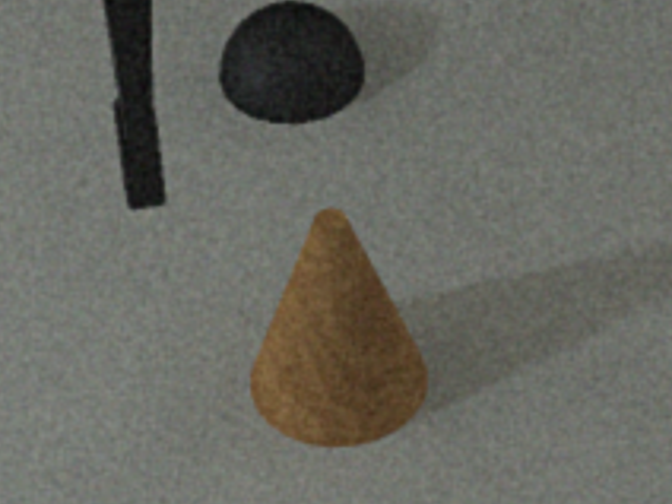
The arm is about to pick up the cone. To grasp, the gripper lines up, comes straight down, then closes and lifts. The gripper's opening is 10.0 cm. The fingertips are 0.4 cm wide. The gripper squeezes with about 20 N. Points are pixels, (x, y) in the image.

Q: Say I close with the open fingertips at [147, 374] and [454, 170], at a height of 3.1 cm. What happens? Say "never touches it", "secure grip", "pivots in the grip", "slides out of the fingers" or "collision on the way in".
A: slides out of the fingers
